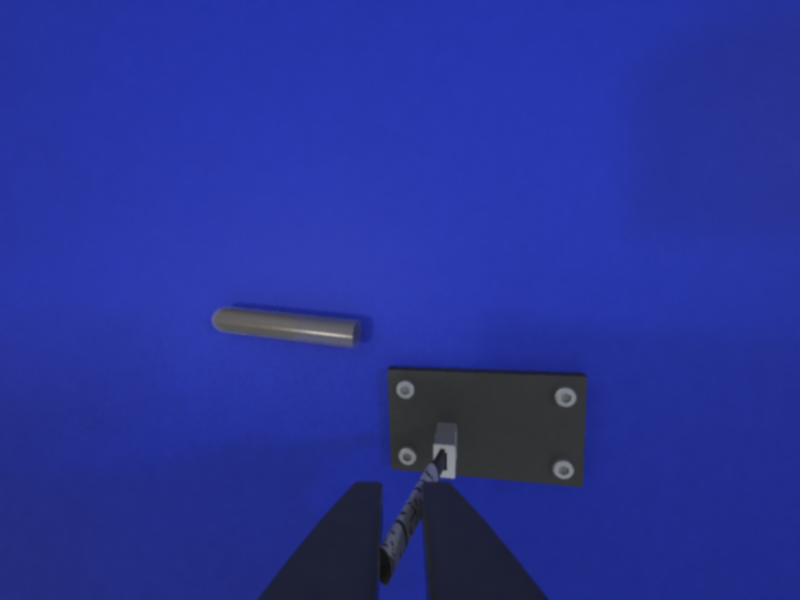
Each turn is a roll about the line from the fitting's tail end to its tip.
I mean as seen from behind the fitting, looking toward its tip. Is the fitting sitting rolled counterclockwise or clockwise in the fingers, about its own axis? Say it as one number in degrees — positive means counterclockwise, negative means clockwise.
1
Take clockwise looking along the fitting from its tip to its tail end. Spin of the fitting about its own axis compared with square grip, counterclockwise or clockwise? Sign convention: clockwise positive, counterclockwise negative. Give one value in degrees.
1
